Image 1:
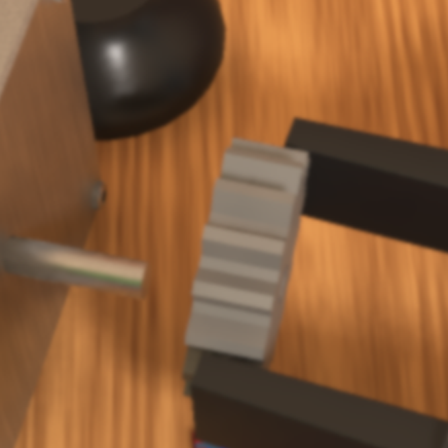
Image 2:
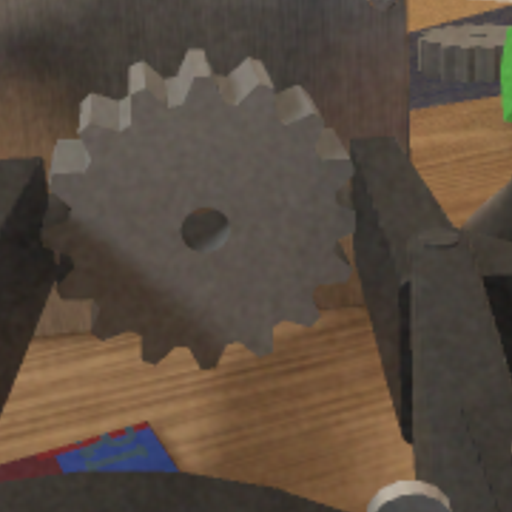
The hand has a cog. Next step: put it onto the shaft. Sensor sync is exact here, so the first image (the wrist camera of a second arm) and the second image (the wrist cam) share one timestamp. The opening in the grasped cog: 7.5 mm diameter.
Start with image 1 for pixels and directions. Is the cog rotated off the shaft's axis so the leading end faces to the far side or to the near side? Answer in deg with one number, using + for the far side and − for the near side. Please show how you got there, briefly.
If it were straight, the cog would be seen about 80° from end-on
It's seen about 84° from end-on
Its tail end leans 84 - 80 = 4° to the far side, so its leading end points to the near side
Answer: -4
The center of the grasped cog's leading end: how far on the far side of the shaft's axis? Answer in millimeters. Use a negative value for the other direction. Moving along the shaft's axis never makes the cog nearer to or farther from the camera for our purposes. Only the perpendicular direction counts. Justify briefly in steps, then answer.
Image 1: leading end at (210, 269), shaft at (146, 281)
Image 2: leading end at (198, 193), shaft at (170, 178)
Let g be the gap along the axis, d the offset away from image 1's camera, and s the offset downward in image 1
s ≈ -4.4 mm
In image 1 it looks 11.5 mm out along the axis: 0.98 g + 0.22 d = 11.5
In image 2 it looks 2.6 mm out along the axis: 0.33 g + 0.76 d + 0.56 s = 2.6
Solving: g = 11.3 mm, d = 1.7 mm
Answer: 1.7
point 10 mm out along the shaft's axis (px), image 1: (197, 291)
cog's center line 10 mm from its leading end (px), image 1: (262, 280)
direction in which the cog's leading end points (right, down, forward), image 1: [-0.98, -0.20, 0.01]
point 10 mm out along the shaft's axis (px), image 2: (170, 198)
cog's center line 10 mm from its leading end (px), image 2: (203, 219)
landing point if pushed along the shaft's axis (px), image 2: (196, 171)
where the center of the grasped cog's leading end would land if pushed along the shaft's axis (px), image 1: (152, 258)
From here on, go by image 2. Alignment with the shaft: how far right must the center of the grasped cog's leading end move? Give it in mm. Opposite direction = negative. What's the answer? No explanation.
-4.6
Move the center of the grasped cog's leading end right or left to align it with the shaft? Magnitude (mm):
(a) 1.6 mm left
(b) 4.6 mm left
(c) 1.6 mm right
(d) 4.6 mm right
b
